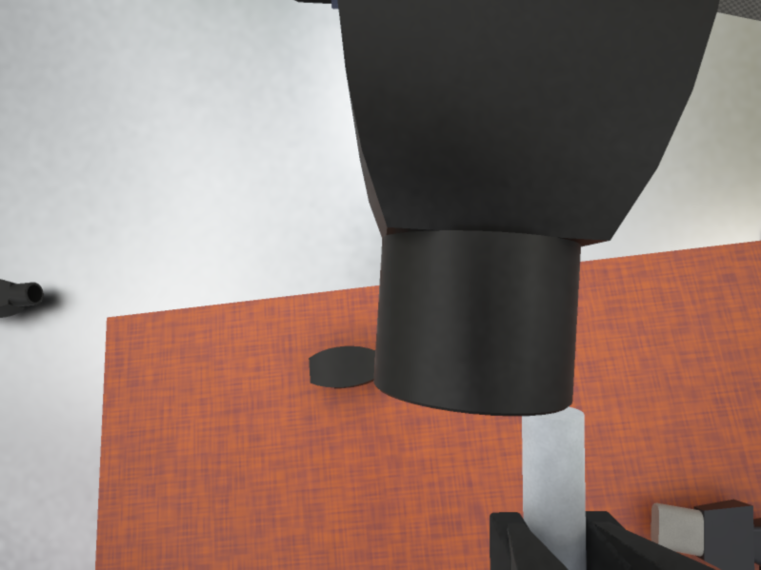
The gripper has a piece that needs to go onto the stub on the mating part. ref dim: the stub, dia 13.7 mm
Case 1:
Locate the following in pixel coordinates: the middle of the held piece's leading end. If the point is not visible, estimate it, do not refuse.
(469, 390)
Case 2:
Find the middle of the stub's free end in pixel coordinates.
(552, 411)
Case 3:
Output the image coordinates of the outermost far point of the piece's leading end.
(478, 375)
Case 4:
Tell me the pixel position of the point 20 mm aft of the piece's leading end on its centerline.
(480, 191)
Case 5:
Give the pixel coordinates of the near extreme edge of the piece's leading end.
(455, 412)
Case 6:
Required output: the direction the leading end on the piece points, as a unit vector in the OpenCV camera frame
[-0.06, 1.00, -0.01]
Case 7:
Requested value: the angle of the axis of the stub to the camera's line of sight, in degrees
76
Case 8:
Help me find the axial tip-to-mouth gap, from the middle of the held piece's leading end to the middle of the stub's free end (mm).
19.2
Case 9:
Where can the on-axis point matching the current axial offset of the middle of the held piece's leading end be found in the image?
(551, 329)
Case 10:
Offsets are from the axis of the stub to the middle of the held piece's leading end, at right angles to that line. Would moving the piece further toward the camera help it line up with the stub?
No
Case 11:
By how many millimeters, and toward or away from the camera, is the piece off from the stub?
69.0 mm toward the camera.
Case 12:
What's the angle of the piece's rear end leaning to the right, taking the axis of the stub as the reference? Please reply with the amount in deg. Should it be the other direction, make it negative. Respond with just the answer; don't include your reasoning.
4
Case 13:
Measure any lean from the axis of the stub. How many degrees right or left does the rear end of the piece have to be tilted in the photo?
4° left.
